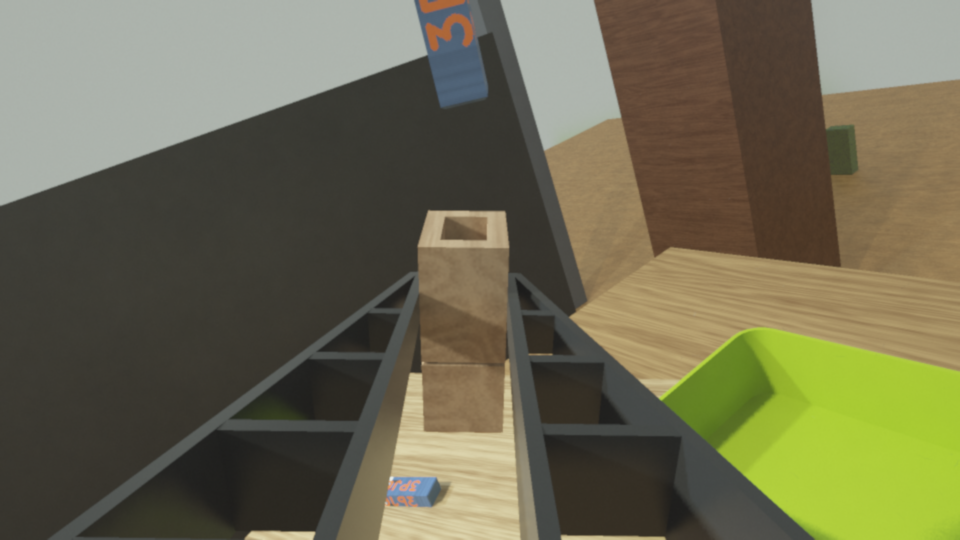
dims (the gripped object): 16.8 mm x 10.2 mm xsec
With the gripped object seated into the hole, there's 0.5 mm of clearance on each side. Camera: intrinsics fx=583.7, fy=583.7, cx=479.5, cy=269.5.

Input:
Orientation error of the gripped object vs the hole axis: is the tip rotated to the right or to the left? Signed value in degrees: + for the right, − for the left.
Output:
14
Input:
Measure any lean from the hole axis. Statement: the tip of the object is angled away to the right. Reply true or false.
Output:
true
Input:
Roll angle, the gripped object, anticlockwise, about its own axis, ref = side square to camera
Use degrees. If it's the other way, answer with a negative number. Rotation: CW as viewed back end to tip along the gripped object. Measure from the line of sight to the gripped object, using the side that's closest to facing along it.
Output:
-4
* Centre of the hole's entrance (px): (465, 227)
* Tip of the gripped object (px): (466, 99)
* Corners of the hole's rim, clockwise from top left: (444, 216), (487, 216), (488, 240), (440, 239)
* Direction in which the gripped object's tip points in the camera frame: [0.23, 0.90, 0.38]
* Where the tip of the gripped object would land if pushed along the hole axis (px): (466, 227)
